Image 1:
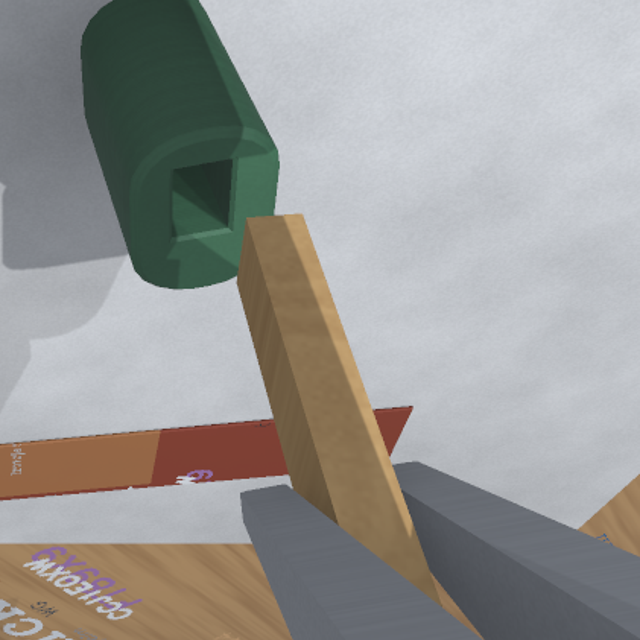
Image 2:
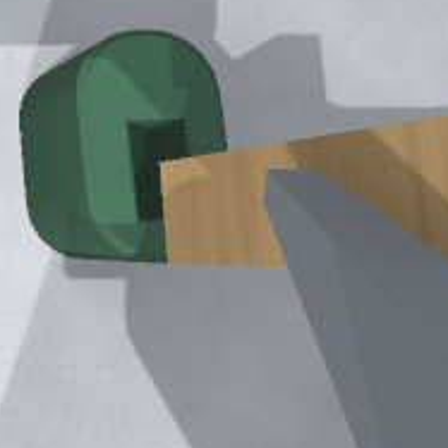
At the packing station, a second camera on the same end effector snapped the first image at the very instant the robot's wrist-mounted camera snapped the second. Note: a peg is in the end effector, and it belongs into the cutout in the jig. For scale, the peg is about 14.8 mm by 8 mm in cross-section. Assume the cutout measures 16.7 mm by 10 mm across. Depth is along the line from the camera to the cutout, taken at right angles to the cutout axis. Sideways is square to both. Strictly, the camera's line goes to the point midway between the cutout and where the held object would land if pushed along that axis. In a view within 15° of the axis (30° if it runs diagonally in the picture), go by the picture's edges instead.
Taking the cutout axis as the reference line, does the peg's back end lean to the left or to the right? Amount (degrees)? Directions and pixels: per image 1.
5° left
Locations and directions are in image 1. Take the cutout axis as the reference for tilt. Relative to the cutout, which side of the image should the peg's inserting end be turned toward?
Left
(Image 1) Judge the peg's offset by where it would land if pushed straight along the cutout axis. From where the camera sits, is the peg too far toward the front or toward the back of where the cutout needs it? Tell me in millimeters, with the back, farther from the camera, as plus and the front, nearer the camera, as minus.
-6 mm
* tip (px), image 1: x=267, y=248
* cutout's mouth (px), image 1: x=202, y=201
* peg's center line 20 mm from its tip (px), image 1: x=299, y=349
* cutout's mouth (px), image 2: x=163, y=168
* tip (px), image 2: x=187, y=212
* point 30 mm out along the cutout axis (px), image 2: x=236, y=155
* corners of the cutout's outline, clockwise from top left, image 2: x=128, y=120, x=185, y=117, x=198, y=217, x=140, y=220
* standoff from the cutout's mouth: 20 mm
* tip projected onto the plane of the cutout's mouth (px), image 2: x=143, y=215
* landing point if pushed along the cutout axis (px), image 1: x=229, y=165
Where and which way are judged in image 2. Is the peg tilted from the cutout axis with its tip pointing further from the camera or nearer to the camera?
nearer
